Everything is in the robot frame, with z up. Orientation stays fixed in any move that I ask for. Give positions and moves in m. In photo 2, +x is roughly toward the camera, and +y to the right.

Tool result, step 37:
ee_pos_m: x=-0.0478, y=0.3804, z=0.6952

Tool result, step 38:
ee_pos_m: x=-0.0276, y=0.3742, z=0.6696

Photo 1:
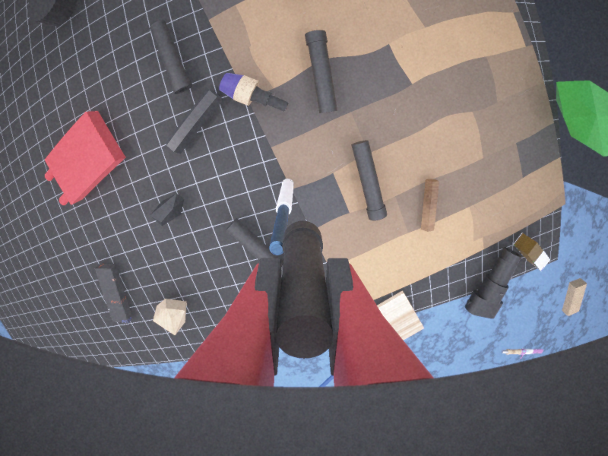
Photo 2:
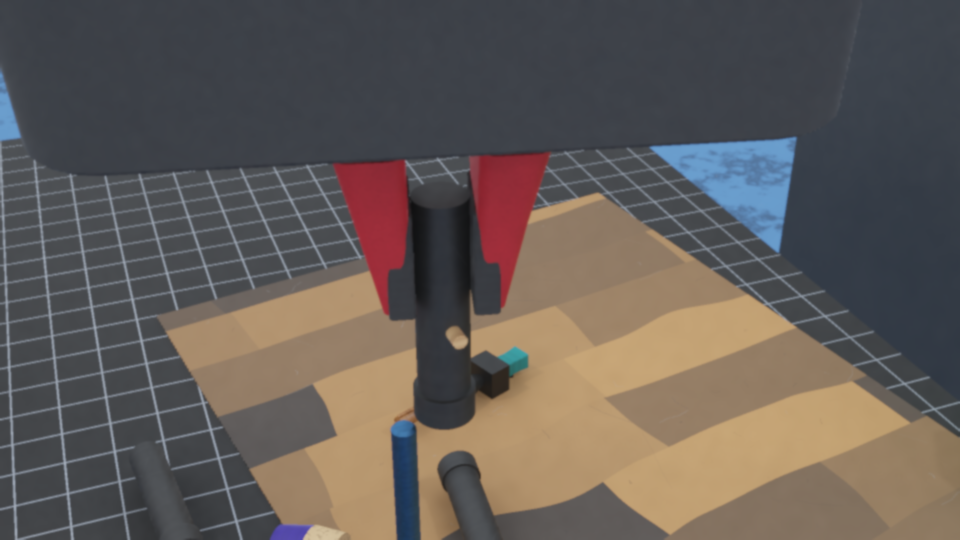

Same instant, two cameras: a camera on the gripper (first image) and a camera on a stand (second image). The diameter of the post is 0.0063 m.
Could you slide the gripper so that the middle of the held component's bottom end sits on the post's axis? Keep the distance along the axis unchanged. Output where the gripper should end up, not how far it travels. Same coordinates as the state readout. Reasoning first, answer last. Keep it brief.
Now at x=-0.0276, y=0.3742, z=0.6696
Move by x=0.0038, y=-0.0106, z=0.0000
x: -0.0276 + 0.0038 = -0.0238
y: 0.3742 - 0.0106 = 0.3636
z: 0.6696 + 0.0000 = 0.6696
So: x=-0.0238, y=0.3636, z=0.6696
